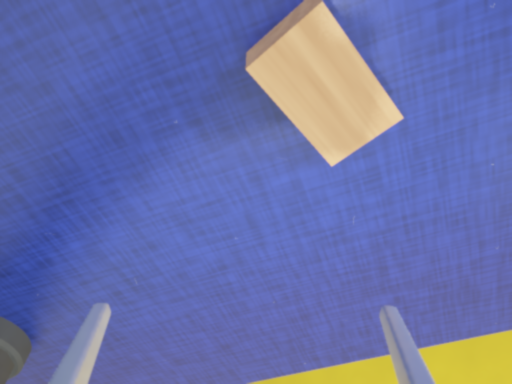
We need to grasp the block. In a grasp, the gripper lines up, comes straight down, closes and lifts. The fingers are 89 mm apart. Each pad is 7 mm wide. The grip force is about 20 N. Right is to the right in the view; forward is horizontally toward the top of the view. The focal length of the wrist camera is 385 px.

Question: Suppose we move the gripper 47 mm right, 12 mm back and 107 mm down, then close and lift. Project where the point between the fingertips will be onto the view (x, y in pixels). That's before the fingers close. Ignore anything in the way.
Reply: (331, 167)

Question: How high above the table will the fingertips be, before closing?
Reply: 26 mm

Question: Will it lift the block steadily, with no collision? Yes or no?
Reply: No

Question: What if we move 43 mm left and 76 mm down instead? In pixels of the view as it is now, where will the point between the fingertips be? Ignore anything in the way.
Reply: (161, 180)

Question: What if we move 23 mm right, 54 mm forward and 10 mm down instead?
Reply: (330, 148)
